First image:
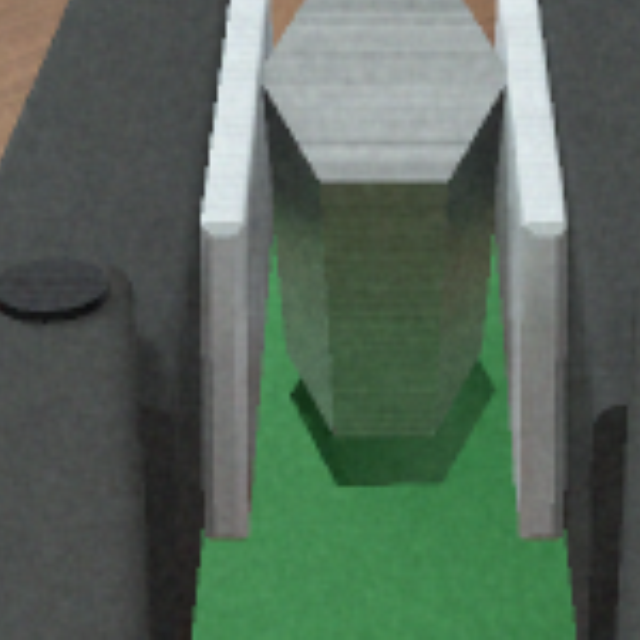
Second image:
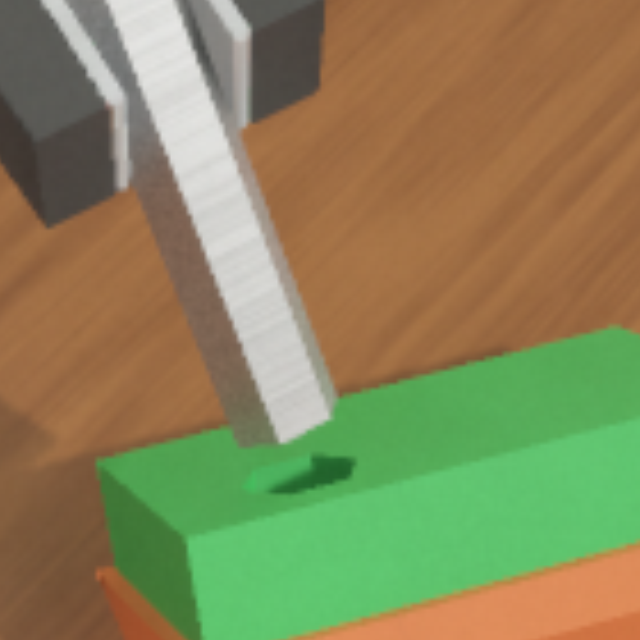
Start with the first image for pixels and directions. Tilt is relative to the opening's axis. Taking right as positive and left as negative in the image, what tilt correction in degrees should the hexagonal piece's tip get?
13°
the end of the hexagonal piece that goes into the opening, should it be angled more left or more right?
right
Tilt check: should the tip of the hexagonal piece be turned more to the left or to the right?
right
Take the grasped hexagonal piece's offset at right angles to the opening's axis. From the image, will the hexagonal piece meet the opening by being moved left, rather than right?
Yes
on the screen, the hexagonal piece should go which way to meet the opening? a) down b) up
a
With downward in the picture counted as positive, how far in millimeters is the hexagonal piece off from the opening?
-1 mm
